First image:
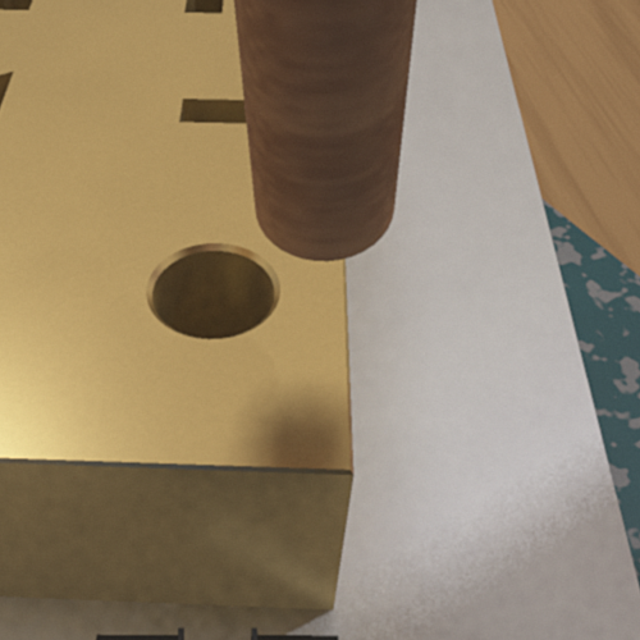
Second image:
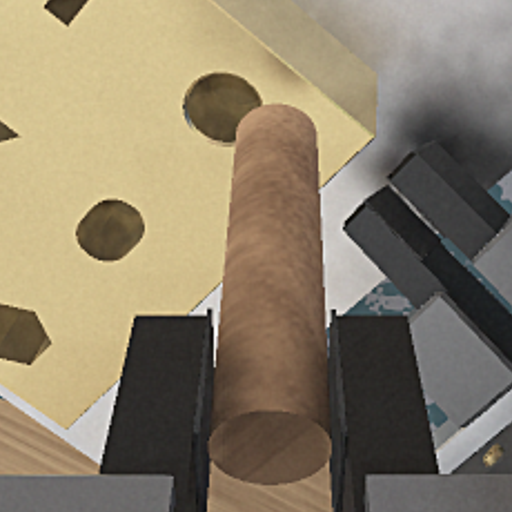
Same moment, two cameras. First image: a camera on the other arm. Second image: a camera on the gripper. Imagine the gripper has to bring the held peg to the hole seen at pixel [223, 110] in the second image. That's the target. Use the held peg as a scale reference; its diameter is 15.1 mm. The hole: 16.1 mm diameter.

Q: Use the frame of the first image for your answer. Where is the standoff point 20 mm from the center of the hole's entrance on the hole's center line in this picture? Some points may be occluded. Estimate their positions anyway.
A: (207, 167)
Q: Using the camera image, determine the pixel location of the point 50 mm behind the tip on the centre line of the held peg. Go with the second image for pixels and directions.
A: (271, 363)
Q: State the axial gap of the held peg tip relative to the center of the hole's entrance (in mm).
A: 21.2 mm
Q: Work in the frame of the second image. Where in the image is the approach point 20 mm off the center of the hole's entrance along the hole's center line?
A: (203, 154)
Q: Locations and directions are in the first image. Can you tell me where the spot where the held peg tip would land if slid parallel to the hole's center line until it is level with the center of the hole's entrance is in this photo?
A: (314, 334)
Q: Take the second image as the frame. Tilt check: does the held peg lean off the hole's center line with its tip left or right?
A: Left
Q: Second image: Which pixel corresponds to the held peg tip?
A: (276, 137)
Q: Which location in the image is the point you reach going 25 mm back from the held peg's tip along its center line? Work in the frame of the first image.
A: (324, 20)
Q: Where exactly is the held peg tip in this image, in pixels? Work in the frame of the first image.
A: (324, 204)
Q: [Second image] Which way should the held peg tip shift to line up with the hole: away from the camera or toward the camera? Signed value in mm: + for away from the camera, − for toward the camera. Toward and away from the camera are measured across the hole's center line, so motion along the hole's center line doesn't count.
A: 9.5
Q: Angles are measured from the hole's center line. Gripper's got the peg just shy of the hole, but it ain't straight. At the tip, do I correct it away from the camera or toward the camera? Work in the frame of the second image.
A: Away
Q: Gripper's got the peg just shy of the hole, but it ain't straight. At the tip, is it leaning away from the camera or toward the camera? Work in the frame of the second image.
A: Toward
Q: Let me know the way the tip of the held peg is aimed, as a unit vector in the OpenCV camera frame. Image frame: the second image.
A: [-0.01, -0.53, 0.85]
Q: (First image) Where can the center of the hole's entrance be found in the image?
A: (213, 289)
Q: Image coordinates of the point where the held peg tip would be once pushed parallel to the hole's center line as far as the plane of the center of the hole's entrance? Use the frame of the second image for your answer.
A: (289, 90)
